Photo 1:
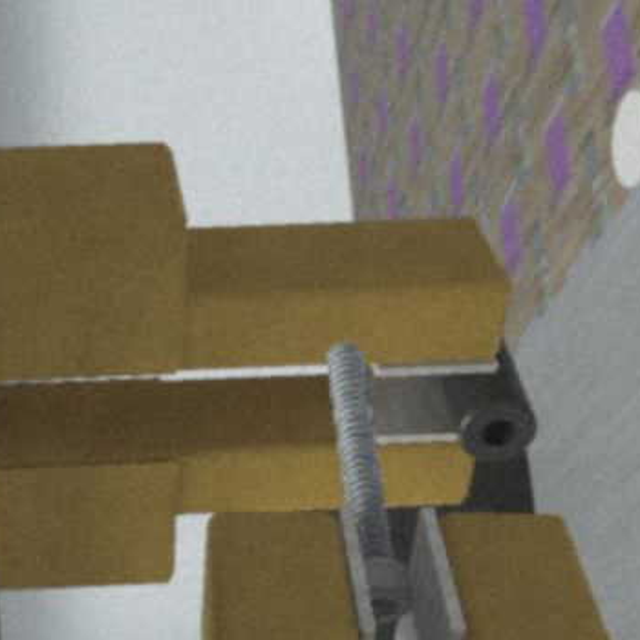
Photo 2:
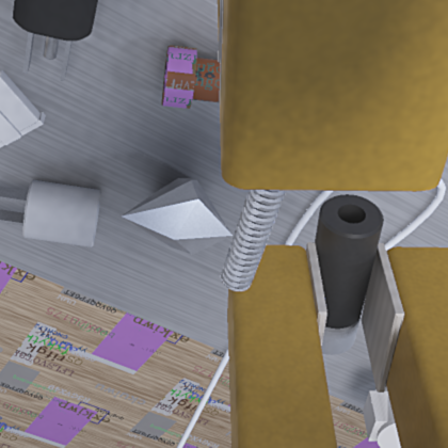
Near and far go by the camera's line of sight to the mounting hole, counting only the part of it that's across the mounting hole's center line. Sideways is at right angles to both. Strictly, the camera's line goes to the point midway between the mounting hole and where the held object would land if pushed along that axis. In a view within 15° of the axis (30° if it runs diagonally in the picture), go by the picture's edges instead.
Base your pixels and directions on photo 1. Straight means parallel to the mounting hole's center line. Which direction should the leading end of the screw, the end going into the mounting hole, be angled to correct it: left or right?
left

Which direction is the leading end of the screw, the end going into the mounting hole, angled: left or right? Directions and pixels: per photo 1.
right

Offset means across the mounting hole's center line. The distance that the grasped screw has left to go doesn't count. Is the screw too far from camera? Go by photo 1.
No

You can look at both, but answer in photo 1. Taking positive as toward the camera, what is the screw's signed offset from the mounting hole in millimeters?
+25.3 mm

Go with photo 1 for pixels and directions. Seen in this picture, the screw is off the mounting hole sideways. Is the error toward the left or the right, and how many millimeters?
Toward the left, 14.2 mm

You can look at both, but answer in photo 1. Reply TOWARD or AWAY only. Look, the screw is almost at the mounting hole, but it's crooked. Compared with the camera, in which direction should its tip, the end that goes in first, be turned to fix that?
AWAY

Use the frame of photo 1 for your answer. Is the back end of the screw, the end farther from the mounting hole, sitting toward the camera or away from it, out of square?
Away from it

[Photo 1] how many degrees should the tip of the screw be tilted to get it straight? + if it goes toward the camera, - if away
-10°
